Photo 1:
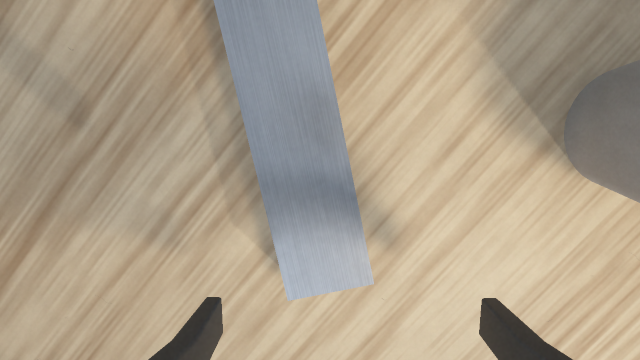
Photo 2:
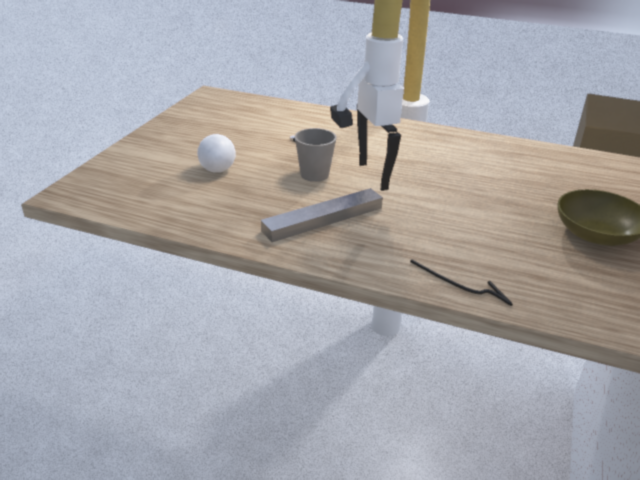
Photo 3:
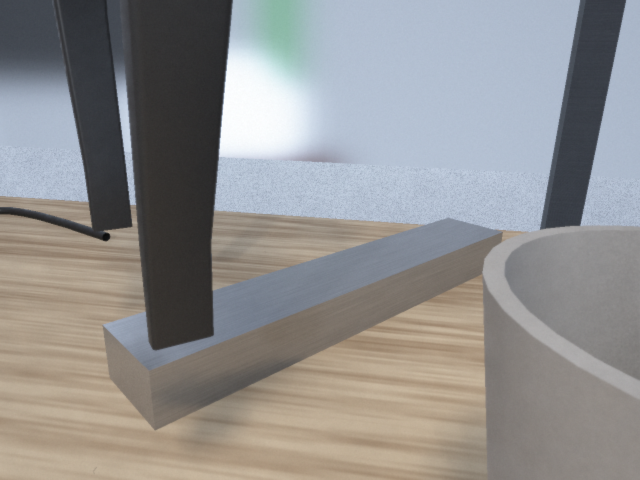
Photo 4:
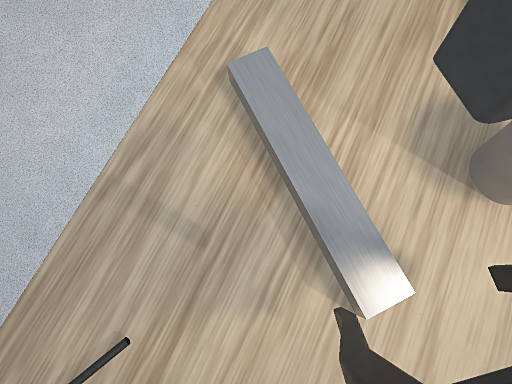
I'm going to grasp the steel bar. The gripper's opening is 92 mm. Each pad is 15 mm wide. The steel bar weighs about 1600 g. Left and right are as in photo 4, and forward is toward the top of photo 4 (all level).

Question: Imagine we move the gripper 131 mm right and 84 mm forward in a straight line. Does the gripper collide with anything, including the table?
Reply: Yes.
